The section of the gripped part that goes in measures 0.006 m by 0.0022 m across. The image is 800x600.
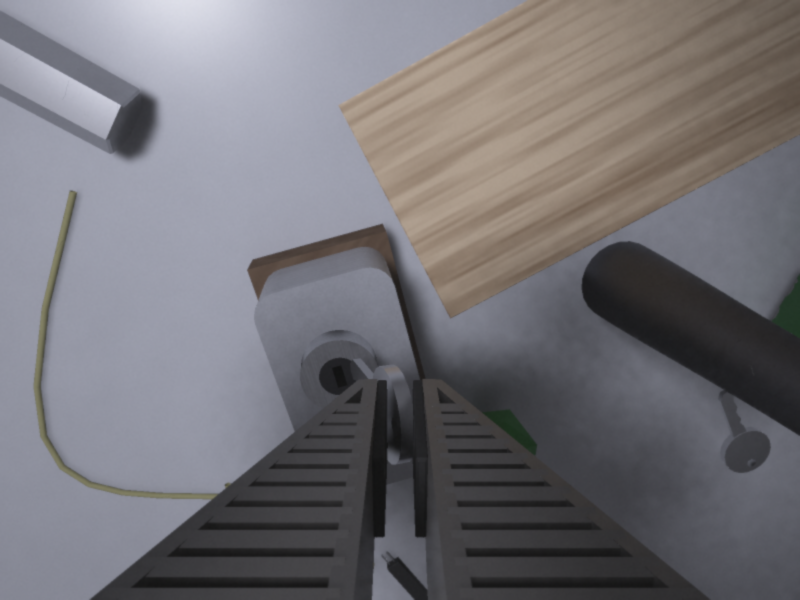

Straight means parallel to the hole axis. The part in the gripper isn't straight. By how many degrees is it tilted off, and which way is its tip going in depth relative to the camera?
5.3°, tip away from the camera
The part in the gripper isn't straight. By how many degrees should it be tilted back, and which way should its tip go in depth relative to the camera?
5.3°, tip toward the camera
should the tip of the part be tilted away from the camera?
no
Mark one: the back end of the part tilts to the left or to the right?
right
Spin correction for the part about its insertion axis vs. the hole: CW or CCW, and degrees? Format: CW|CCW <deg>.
CCW 14.2
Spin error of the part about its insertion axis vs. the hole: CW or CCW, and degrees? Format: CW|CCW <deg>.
CW 14.2
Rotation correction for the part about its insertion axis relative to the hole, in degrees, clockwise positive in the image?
-14.2
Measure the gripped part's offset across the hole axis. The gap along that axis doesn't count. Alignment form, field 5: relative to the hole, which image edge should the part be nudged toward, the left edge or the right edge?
Left edge
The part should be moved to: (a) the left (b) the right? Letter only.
a
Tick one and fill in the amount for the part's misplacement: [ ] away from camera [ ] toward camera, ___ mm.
Toward camera, 7.2 mm
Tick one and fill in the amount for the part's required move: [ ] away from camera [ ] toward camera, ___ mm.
Away from camera, 7.2 mm
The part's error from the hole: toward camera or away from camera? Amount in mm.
Toward camera, 7.2 mm.
